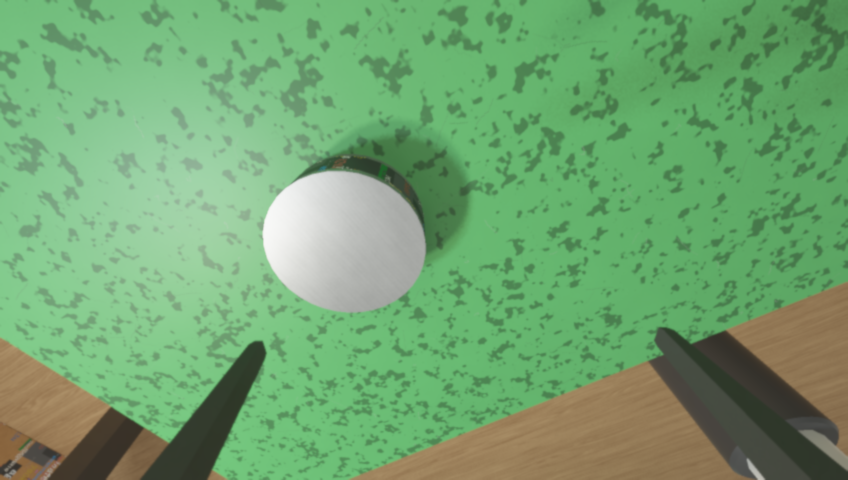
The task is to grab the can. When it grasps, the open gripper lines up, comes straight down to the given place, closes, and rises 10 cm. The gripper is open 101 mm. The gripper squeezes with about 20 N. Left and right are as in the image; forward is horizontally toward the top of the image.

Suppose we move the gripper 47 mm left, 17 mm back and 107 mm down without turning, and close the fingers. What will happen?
It's held firmly, and lifts cleanly.
